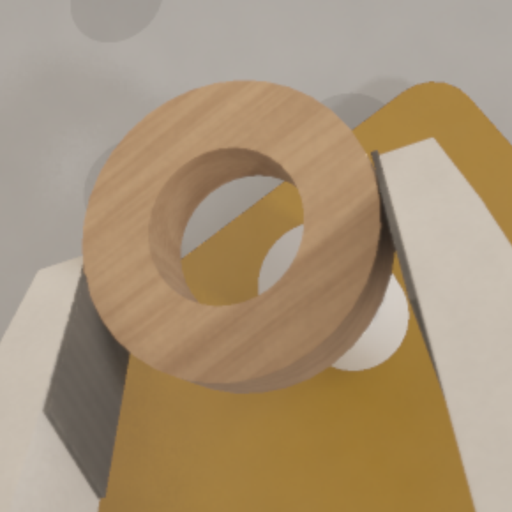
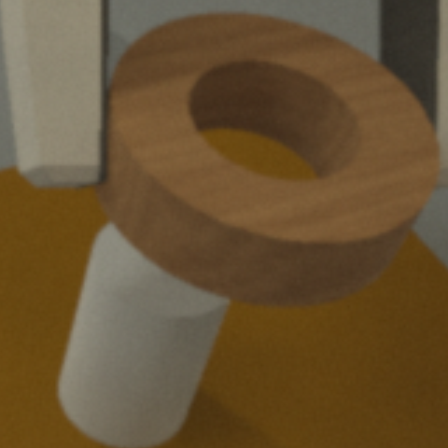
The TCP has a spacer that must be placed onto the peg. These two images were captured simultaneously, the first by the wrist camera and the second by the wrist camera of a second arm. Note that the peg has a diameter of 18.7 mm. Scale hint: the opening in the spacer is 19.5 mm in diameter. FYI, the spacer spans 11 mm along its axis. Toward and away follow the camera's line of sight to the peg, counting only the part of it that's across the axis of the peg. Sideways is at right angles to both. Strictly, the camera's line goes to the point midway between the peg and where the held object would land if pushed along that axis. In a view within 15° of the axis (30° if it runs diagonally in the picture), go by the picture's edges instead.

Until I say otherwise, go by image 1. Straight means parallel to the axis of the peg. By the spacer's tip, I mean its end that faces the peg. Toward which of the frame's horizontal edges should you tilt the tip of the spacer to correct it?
Toward the top edge
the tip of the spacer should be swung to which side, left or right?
left
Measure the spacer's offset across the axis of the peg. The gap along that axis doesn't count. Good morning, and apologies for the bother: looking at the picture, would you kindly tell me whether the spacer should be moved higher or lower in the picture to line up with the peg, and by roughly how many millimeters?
Lower, by 1.9 mm
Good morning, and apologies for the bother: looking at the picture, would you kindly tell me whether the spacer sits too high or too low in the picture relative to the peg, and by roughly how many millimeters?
Too high, by 1.9 mm
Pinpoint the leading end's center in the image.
(251, 247)
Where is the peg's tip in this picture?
(321, 284)
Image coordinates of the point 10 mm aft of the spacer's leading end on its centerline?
(226, 226)
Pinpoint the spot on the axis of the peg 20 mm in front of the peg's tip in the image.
(291, 254)
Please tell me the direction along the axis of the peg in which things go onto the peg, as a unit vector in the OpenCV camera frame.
[0.26, 0.26, 0.93]
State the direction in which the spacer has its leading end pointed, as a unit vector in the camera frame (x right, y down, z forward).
[0.30, 0.28, 0.91]
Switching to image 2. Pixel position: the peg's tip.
(164, 262)
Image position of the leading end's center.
(244, 186)
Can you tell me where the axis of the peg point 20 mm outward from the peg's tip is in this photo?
(201, 145)
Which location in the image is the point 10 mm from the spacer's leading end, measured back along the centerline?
(272, 123)
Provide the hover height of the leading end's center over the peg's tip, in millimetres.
16.6 mm
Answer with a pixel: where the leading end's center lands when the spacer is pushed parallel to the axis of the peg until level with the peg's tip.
(210, 281)
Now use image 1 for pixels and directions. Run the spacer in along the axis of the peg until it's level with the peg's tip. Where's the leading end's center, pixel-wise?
(280, 273)
